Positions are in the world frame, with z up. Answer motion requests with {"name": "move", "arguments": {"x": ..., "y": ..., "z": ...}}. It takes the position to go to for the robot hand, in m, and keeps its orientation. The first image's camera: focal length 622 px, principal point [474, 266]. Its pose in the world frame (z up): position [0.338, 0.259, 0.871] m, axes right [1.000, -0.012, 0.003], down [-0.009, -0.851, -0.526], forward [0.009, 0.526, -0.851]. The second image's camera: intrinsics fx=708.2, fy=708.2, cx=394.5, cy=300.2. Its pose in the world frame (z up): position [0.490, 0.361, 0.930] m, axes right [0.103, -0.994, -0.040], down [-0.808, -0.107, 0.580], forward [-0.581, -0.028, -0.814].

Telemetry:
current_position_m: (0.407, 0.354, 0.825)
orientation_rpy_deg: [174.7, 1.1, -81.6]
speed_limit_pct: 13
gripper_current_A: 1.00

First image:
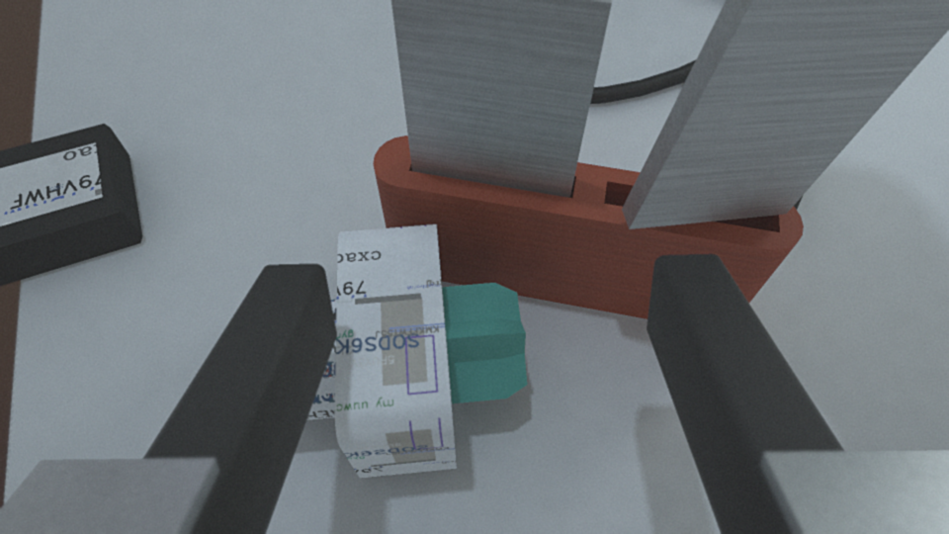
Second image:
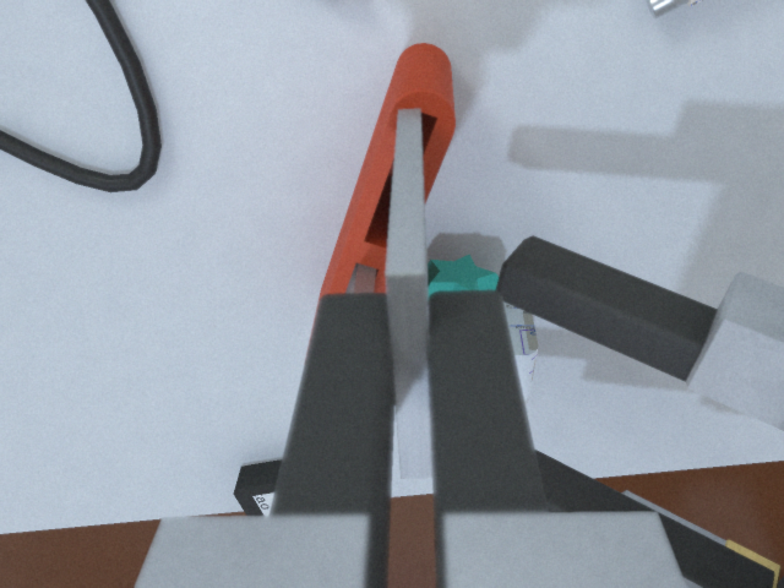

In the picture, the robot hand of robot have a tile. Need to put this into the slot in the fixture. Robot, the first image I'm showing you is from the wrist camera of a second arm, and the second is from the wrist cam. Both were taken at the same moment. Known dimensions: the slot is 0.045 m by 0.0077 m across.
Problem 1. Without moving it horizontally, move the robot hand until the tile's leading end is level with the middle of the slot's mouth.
{"name": "move", "arguments": {"x": 0.407, "y": 0.354, "z": 0.822}}

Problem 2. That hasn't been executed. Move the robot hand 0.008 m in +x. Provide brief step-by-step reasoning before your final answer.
Now at (0.407, 0.354, 0.825)
Move by (0.008, 0.000, 0.000)
x: 0.407 + 0.008 = 0.415
y: 0.354 + 0.000 = 0.354
z: 0.825 + 0.000 = 0.825
=> {"name": "move", "arguments": {"x": 0.415, "y": 0.354, "z": 0.825}}
